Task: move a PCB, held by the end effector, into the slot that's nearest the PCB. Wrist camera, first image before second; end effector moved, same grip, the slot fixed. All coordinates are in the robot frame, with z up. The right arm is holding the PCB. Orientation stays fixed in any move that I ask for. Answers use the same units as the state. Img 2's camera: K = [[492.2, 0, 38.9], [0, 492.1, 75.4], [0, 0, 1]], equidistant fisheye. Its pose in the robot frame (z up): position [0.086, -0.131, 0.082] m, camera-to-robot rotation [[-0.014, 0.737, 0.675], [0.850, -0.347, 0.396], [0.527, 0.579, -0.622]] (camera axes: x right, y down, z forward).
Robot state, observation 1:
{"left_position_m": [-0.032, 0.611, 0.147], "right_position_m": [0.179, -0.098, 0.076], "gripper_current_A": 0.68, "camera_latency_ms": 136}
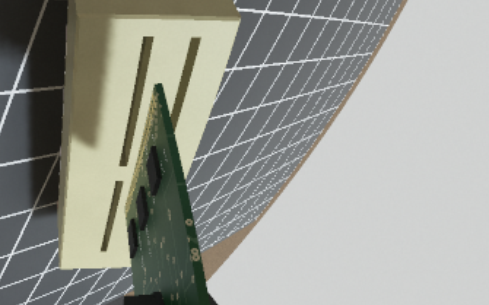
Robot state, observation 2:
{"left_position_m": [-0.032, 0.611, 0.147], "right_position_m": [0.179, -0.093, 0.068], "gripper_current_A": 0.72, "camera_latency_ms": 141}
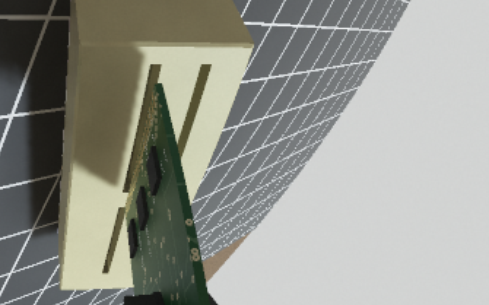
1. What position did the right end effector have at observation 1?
[0.179, -0.098, 0.076]

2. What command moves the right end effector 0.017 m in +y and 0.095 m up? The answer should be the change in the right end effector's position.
[0.000, 0.017, 0.095]
